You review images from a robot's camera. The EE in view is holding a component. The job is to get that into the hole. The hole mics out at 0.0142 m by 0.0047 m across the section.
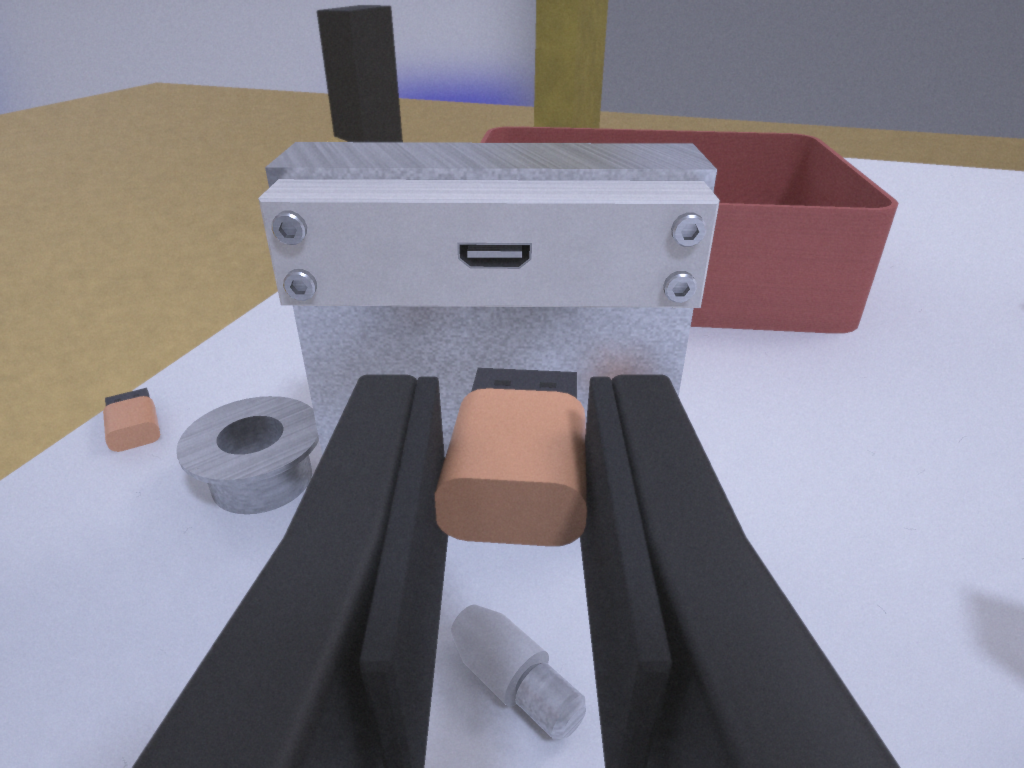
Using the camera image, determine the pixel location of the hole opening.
(494, 255)
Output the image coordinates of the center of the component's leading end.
(527, 382)
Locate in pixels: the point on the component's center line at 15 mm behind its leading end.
(518, 443)
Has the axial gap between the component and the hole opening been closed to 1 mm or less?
No
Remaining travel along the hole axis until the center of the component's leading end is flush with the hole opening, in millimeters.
48 mm
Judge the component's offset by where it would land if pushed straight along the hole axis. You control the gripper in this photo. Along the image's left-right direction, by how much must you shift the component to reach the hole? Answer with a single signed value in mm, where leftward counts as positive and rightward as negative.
+6 mm
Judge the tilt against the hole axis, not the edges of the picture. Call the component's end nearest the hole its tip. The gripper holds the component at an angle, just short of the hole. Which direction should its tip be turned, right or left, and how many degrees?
Left, 5 degrees
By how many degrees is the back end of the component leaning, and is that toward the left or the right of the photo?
5°, toward the left.
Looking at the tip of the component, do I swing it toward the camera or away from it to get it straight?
Toward
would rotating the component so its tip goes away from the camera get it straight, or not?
no
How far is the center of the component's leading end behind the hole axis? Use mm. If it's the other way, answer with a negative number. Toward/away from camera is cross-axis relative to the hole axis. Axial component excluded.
0
